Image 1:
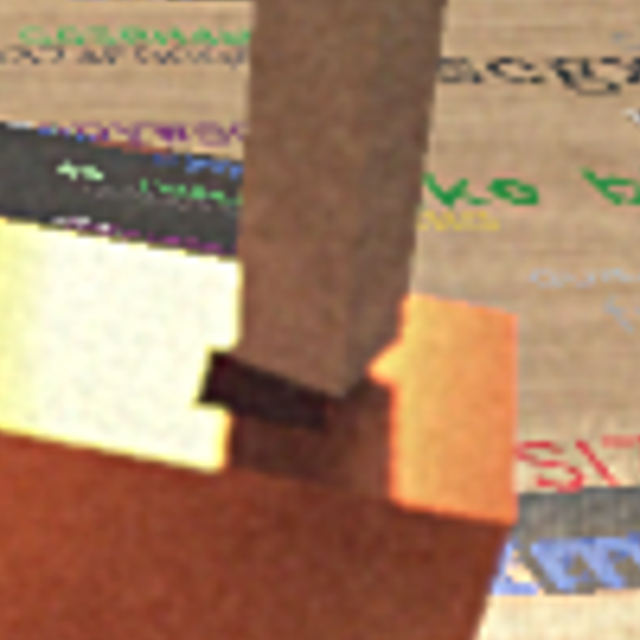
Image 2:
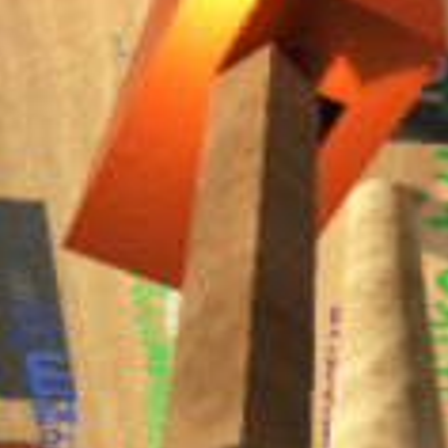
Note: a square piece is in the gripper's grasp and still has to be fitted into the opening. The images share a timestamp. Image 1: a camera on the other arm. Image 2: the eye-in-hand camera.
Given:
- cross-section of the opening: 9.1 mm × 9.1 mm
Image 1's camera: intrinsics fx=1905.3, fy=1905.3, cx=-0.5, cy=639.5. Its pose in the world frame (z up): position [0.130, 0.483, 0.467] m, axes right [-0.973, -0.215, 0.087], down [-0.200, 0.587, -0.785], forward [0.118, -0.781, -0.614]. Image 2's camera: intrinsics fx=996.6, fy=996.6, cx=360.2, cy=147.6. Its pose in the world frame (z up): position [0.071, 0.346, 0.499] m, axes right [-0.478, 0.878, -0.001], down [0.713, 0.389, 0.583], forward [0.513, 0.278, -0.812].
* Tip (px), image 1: [317, 348]
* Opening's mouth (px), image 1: [265, 387]
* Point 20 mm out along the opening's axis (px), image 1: [323, 100]
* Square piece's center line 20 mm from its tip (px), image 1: [343, 71]
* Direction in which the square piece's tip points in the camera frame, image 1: [0.03, 0.75, 0.66]
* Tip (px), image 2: [265, 86]
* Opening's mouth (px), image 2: [295, 118]
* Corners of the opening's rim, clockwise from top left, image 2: [276, 72], [348, 104], [312, 161], [242, 131]
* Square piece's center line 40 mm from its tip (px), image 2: [241, 392]
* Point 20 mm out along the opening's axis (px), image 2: [284, 230]
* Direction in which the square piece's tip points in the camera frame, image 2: [-0.02, -0.68, 0.73]
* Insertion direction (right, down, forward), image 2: [0.00, -0.58, 0.81]
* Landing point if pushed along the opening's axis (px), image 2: [266, 81]
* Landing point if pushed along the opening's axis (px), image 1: [314, 359]

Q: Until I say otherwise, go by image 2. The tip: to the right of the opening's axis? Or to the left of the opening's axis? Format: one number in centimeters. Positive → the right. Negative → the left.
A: -0.37

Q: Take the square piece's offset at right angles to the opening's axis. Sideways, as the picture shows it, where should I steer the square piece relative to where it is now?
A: Further right

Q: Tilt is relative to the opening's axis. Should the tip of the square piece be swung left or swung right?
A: It should be swung right.

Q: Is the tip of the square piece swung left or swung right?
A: It's swung left.

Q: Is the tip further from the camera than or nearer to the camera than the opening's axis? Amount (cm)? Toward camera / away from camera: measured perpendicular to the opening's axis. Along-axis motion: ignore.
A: Nearer, 0.44 cm

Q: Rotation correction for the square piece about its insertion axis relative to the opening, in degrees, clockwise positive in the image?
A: -25

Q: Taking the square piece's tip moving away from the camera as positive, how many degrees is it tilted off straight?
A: -7°

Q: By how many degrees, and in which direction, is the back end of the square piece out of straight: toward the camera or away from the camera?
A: 7°, away from the camera

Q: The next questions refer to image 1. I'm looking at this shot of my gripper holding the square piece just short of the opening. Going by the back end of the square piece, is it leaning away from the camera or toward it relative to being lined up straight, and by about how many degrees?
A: Toward the camera, 5°

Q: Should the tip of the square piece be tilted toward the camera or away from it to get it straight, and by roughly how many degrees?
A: Toward the camera, 5°
